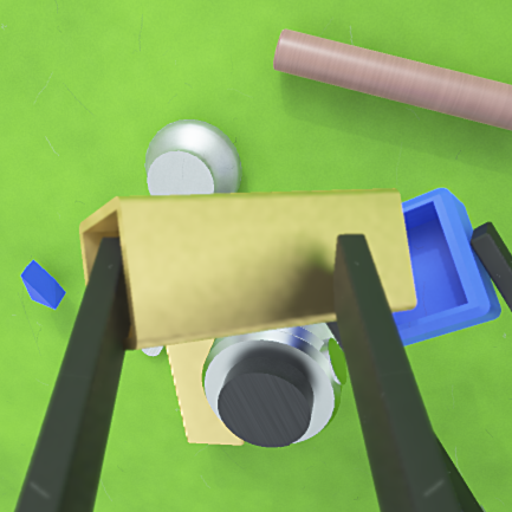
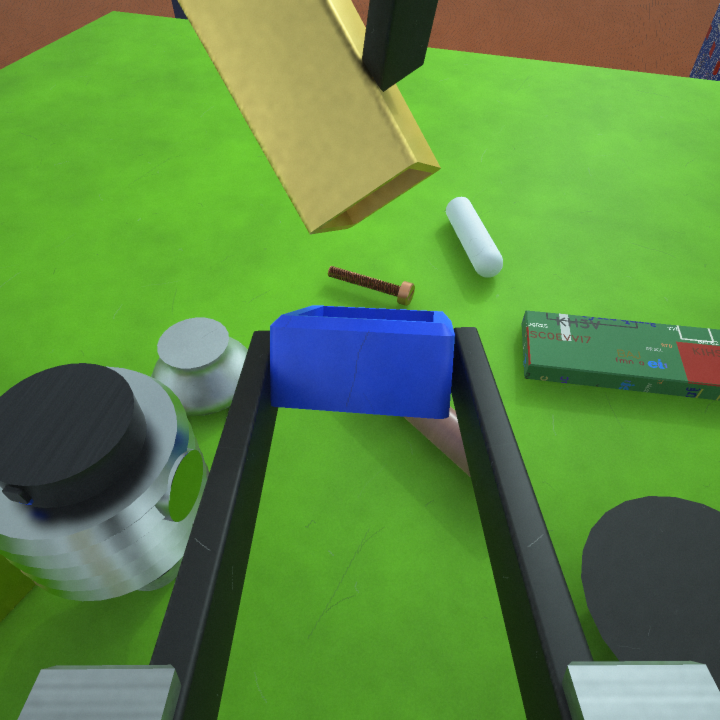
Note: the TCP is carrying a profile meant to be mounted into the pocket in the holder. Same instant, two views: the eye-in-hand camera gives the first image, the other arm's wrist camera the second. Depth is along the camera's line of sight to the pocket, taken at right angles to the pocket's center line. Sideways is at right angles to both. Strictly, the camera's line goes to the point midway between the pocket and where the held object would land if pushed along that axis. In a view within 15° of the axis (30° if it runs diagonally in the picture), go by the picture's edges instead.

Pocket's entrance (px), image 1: (398, 269)
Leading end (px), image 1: (367, 256)
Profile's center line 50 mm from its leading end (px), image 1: (195, 272)
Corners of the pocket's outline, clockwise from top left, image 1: (335, 239), (433, 200), (468, 303), (364, 335)
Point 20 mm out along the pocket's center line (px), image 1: (375, 260)
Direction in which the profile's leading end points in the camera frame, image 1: [0.88, -0.08, 0.47]
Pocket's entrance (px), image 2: (371, 313)
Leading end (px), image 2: (378, 199)
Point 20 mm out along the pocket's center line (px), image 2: (375, 232)
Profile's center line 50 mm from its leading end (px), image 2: (275, 13)
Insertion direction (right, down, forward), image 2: [-0.04, 0.98, 0.18]
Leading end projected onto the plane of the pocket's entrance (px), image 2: (373, 313)
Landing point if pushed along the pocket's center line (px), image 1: (399, 269)
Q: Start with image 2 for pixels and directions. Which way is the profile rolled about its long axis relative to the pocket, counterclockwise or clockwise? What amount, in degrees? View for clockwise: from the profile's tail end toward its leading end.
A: Clockwise, 12.7 degrees
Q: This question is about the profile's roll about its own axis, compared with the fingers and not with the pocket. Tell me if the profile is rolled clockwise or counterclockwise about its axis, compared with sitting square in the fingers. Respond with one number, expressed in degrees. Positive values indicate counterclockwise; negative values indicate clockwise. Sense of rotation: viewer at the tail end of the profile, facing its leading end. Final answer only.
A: 14.5
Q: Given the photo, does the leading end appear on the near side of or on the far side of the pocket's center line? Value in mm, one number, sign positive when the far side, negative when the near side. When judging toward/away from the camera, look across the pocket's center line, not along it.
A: 0
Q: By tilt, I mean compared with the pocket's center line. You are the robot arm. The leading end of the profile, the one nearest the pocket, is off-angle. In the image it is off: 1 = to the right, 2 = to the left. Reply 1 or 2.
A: 1
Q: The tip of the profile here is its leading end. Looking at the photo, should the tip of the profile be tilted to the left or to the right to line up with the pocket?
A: To the left.
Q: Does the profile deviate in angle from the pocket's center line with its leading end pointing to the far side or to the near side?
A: Near side
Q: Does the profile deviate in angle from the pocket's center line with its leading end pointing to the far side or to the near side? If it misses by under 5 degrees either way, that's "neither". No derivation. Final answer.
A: neither
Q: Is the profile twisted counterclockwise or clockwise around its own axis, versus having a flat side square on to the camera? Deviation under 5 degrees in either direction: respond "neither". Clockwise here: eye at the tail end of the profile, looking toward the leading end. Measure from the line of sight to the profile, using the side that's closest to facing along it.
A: Clockwise
